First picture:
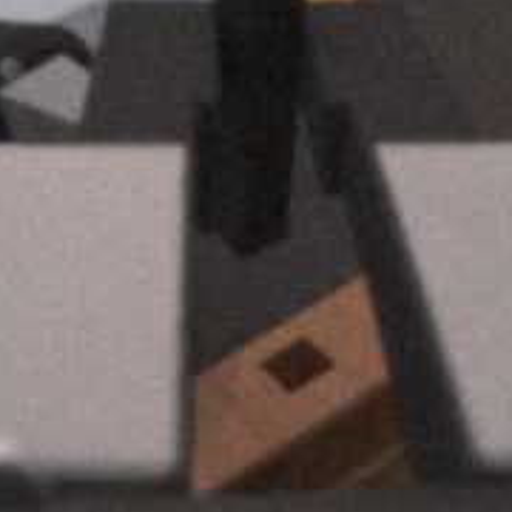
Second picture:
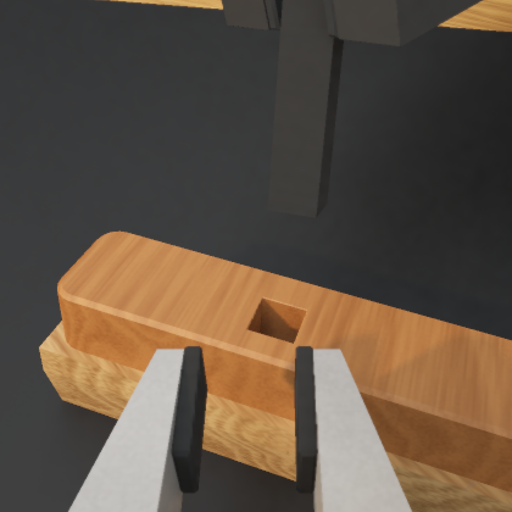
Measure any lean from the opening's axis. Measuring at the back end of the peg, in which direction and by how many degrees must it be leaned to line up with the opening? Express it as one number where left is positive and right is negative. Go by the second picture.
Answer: -2°
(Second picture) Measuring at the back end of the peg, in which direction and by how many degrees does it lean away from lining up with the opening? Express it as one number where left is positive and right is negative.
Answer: +2°
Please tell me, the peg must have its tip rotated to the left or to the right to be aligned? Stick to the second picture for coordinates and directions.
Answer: To the left.
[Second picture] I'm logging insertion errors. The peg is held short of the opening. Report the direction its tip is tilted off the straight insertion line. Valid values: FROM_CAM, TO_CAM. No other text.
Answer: TO_CAM
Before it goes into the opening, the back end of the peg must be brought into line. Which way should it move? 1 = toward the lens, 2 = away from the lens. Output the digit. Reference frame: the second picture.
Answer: 1
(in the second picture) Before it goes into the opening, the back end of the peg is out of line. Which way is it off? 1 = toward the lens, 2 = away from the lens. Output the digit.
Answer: 2
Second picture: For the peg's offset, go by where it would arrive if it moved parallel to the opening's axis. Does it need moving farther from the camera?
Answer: Yes.
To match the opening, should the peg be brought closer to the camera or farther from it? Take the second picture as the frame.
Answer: Farther
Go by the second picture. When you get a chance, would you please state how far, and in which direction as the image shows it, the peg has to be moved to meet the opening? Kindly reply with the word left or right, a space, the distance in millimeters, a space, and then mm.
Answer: left 1 mm
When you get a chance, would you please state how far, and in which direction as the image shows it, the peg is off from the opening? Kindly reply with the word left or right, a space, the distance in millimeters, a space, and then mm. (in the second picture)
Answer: right 1 mm
